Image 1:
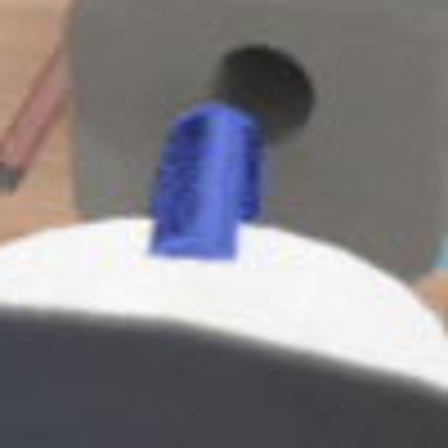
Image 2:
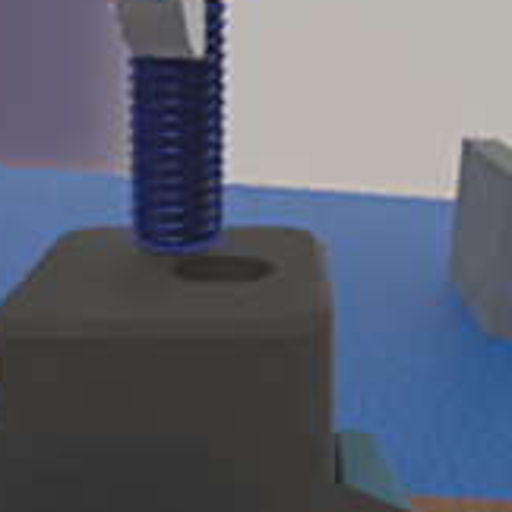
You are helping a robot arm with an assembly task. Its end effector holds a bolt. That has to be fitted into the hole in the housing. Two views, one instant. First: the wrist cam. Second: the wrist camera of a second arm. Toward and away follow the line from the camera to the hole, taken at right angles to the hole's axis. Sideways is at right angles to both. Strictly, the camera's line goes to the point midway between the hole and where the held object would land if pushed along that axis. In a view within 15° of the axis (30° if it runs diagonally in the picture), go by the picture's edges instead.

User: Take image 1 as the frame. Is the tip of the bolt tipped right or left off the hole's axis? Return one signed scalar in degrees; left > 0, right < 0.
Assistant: 9

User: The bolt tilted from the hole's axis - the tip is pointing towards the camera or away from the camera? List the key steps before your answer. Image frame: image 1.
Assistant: If it were straight, the bolt would be seen about 31° from end-on
It's seen about 25° from end-on
Its rear end leans 31 - 25 = 6° towards the camera, so its tip points away from the camera
=> away

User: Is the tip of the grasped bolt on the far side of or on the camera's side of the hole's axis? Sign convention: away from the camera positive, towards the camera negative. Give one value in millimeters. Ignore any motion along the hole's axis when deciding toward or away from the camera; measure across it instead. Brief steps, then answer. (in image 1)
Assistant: Image 1: tip at (214, 149), hole at (261, 95)
Image 2: tip at (177, 236), hole at (223, 268)
Let g be the gap along the axis, d the offset away from image 1's camera, and s the offset to the right in image 1
s ≈ -1.3 mm
In image 1 it looks 6.8 mm out along the axis: 0.47 g + 0.88 d + 0.01 s = 6.8
In image 2 it looks 3.5 mm out along the axis: 0.96 g + 0.14 d - 0.23 s = 3.5
Solving: g = 2.4 mm, d = 6.5 mm
=> 6.5

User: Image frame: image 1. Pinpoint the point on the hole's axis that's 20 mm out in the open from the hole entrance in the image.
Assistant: (205, 193)

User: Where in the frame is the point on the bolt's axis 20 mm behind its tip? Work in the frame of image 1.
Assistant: (196, 250)

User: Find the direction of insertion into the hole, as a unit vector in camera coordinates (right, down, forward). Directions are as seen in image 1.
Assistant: [0.23, -0.30, 0.93]

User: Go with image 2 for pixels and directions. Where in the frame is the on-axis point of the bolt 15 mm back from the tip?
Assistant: (176, 99)

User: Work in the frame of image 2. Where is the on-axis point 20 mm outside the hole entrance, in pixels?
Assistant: (221, 71)

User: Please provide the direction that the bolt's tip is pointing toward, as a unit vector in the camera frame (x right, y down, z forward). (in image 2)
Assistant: [-0.04, 0.93, 0.37]

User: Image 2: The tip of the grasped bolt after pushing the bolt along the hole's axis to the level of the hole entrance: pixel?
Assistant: (177, 258)

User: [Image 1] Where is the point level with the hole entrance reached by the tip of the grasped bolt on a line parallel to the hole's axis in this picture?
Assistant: (220, 138)

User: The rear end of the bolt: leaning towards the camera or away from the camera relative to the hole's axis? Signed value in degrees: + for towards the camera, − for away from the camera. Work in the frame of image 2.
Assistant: 11

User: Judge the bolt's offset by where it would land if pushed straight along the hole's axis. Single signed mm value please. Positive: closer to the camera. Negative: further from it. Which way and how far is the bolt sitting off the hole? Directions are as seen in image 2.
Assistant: -4.6
